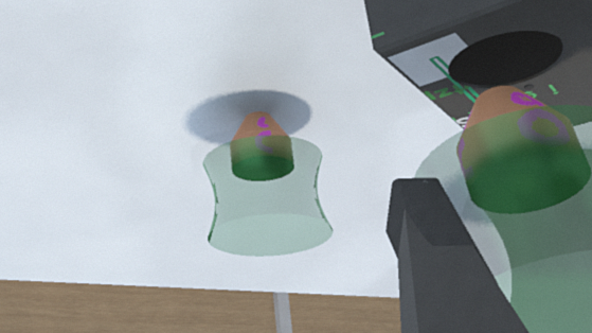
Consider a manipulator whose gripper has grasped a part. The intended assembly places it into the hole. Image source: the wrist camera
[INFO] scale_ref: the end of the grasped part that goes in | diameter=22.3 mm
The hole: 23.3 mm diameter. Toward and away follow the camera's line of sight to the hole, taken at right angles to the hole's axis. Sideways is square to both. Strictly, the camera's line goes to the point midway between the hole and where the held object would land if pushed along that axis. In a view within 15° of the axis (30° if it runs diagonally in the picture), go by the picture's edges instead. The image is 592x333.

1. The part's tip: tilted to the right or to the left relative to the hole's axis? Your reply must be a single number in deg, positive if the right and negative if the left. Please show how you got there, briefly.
Tip at [498, 99]
30 mm back along its center line: [545, 226]
If it were straight, that would be at [535, 237]
The difference has a component of 12.2 px to the right
At about 5.76 px/mm, that's 12.2 / 5.76 = 2.1 mm
Its tail end leans asin(2.1 / 30) = 4° that way, so its tip points to the left
Final answer: -4

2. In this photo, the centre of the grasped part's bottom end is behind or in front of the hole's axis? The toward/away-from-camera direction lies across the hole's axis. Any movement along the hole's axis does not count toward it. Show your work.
Tip at [498, 99], hole at [505, 60]
Gap along the axis ≈ 10.8 mm
Pushed straight in, it lands at [486, 55]
Its miss has a component of 9.5 px toward the viewer
Scale that way ≈ 2.19 px/mm
Offset = 9.5 / 2.19 = 4.3 mm
Final answer: In front

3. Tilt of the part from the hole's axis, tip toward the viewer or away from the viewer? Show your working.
If it were straight, the part would be seen about 64° from end-on
It's seen about 56° from end-on
Its tail end leans 64 - 56 = 8° toward the viewer, so its tip points away from the viewer
Final answer: Away
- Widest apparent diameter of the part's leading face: 48 px
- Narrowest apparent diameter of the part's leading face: 25 px
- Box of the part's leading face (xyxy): [474, 85, 521, 113]
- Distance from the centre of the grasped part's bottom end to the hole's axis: 5.6 mm
